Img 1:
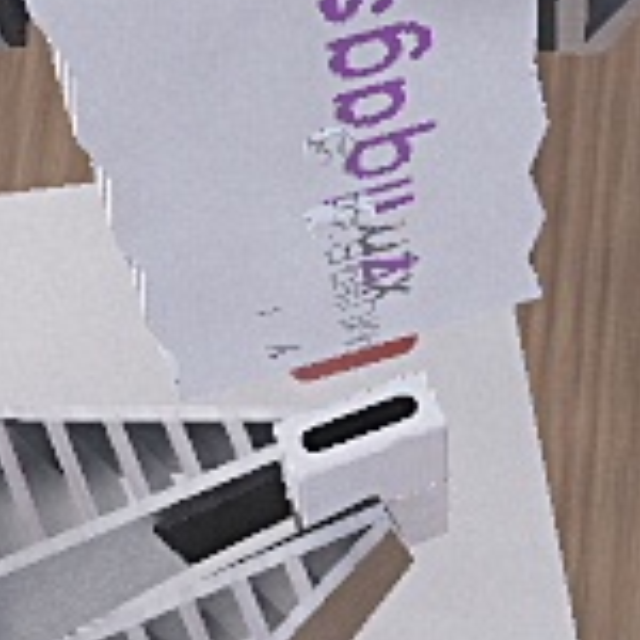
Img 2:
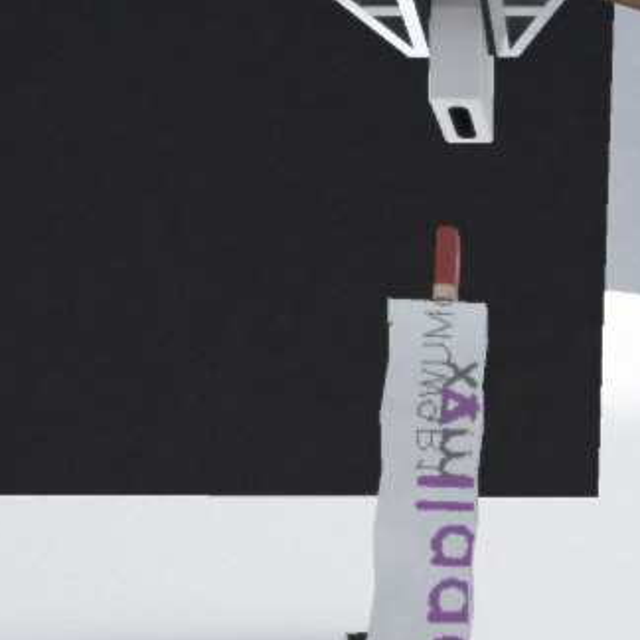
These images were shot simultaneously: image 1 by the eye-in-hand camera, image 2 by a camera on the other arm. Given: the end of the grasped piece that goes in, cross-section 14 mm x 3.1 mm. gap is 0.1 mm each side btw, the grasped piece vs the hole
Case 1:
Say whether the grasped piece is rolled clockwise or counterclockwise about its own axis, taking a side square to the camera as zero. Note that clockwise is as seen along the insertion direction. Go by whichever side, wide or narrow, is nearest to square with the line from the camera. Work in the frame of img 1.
counterclockwise
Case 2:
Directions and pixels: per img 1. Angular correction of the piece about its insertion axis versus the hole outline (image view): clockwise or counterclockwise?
counterclockwise
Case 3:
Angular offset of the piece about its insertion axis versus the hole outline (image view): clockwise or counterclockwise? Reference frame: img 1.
clockwise
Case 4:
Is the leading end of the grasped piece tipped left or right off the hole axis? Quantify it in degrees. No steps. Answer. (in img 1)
right, 1°
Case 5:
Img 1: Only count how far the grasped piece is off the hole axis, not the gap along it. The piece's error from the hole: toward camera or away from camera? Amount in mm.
Toward camera, 1.7 mm.
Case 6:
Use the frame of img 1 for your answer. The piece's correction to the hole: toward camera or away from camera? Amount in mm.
Away from camera, 1.7 mm.
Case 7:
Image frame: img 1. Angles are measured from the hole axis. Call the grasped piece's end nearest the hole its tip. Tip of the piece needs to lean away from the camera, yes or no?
No
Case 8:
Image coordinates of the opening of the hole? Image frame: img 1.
x=359, y=423
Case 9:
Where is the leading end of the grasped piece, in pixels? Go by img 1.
x=353, y=355
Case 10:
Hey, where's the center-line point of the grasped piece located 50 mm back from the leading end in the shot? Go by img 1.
x=304, y=66
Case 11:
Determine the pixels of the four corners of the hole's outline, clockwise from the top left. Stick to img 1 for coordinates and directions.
x=297, y=432, x=410, y=390, x=421, y=413, x=307, y=456
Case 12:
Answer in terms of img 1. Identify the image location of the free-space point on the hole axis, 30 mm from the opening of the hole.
x=339, y=281
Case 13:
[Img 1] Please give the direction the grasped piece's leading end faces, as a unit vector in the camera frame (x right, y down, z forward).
[-0.01, 0.30, 0.95]
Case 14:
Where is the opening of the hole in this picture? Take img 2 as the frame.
x=462, y=123
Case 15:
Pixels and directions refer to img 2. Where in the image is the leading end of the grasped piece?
x=449, y=237
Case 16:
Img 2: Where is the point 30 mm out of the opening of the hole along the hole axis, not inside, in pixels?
x=460, y=314
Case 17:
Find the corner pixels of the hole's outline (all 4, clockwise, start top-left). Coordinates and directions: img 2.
x=445, y=106, x=468, y=106, x=478, y=138, x=457, y=138
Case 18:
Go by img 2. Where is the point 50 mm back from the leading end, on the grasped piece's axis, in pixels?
x=430, y=572
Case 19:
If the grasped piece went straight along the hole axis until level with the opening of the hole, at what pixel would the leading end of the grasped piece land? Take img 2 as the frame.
x=451, y=123
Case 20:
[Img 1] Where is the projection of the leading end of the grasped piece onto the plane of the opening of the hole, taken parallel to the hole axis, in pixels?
x=364, y=436
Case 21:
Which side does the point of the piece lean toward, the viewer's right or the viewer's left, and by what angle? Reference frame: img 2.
The viewer's right, 2°
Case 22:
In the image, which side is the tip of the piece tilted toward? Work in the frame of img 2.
Right
